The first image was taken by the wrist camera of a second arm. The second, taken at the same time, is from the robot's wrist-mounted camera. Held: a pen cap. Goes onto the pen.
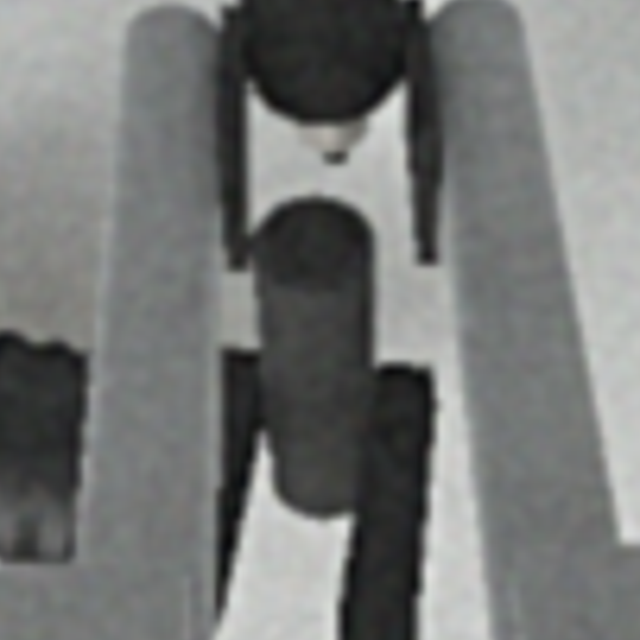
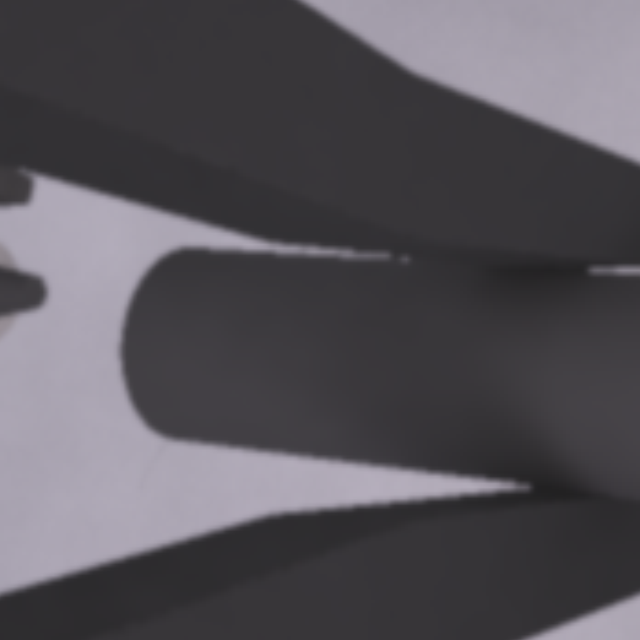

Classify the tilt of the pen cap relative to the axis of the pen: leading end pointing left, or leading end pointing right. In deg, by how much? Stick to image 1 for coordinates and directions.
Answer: 2.8° right

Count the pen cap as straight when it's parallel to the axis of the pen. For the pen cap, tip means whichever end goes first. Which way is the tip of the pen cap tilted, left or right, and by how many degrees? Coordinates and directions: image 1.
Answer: Right, 2.8 degrees

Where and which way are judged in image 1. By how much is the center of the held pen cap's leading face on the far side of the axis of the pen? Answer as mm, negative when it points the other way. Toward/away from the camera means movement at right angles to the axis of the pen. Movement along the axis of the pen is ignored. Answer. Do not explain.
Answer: +0.7

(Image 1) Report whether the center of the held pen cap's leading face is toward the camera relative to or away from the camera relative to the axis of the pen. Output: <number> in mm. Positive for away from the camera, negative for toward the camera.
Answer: +0.7

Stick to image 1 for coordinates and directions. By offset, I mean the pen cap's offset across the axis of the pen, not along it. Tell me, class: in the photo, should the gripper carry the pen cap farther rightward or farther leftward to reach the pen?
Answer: It should carry it farther rightward.

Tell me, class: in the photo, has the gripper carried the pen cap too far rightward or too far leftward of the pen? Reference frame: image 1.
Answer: It has carried it too far leftward.
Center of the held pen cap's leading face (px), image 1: (313, 241)
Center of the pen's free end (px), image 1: (335, 156)
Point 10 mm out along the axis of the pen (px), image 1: (341, 214)
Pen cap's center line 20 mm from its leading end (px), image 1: (318, 347)
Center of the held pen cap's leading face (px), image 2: (183, 343)
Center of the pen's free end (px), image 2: (35, 292)
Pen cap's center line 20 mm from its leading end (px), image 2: (409, 364)
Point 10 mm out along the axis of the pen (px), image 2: (132, 294)
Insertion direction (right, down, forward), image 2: [-0.91, -0.04, 0.42]
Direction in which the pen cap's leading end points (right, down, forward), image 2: [-0.89, -0.08, 0.45]
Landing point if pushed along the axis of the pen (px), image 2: (32, 337)
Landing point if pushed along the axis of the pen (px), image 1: (303, 154)
